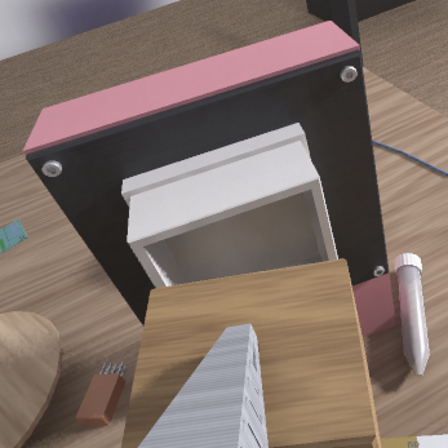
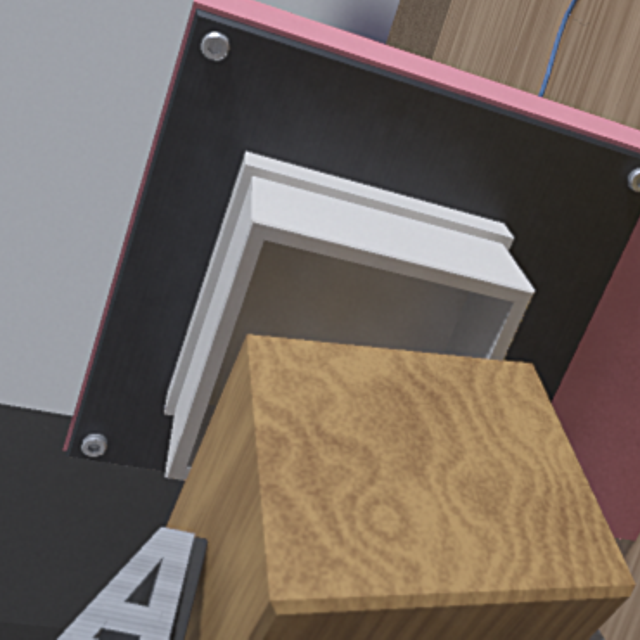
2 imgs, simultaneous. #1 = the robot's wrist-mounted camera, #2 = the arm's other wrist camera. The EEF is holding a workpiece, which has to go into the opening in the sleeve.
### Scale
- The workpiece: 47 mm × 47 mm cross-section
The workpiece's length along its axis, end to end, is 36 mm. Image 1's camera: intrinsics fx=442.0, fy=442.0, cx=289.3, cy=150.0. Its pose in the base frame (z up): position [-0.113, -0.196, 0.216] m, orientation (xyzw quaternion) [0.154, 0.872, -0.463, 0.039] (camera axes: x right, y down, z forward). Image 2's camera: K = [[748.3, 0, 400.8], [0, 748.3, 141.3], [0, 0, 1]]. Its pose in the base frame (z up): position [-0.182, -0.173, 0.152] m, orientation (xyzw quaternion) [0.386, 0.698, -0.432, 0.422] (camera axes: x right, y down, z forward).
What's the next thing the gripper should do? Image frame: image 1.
Tilt the workpiece's rear end 12 degrees right and 10 degrees closer to the camera, pivoting on its leading end. Shift the workpiece 0.002 m left and 0.005 m farther from the camera. Then push it straight in.
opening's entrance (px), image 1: (251, 273)
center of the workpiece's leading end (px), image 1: (269, 316)
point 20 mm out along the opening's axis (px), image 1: (264, 327)
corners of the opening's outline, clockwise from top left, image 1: (142, 246), (311, 189), (337, 294), (201, 344)
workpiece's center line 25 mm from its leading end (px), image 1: (271, 420)
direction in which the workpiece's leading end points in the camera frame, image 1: [-0.05, -0.69, 0.72]
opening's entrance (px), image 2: (351, 384)
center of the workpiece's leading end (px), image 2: (345, 444)
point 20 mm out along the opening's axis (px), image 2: (365, 459)
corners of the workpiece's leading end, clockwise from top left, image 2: (250, 334), (522, 362), (414, 524), (170, 524)
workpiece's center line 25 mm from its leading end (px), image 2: (376, 604)
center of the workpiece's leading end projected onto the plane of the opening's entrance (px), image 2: (333, 369)
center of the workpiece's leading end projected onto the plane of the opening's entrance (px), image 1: (255, 261)
